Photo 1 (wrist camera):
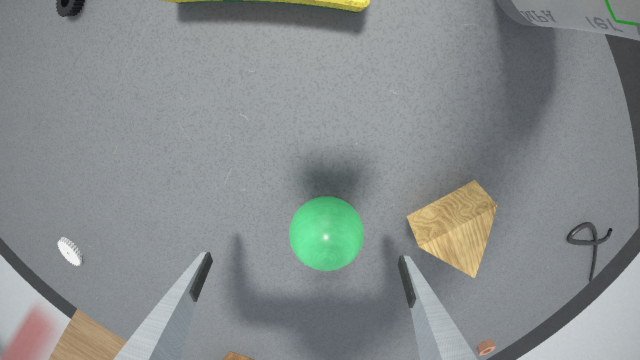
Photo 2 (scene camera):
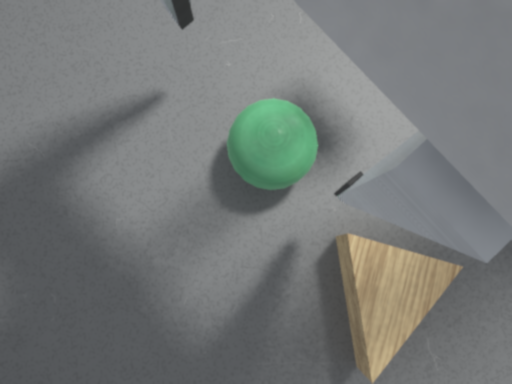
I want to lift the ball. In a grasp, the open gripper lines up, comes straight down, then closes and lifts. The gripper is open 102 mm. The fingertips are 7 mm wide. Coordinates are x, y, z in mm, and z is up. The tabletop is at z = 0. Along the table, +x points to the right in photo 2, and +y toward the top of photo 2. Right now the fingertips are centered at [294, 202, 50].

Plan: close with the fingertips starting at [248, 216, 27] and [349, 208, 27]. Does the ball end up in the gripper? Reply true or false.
false
